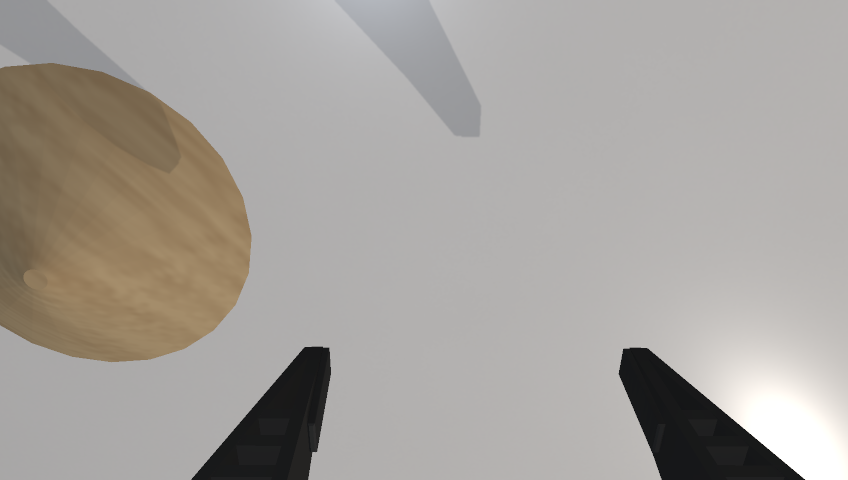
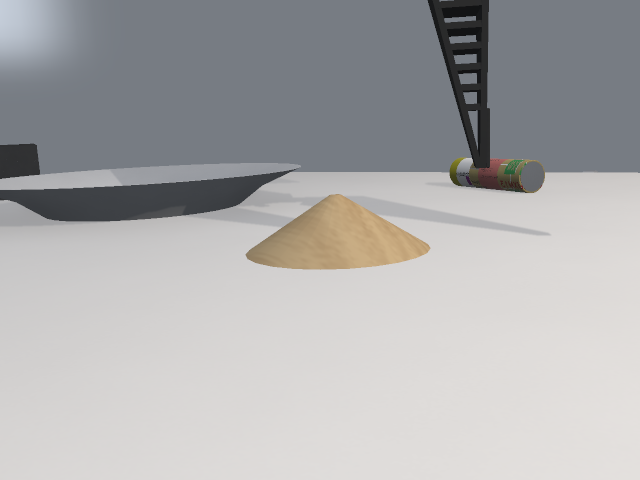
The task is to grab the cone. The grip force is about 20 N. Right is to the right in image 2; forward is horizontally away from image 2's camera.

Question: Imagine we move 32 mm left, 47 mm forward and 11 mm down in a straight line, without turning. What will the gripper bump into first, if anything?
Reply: Nothing
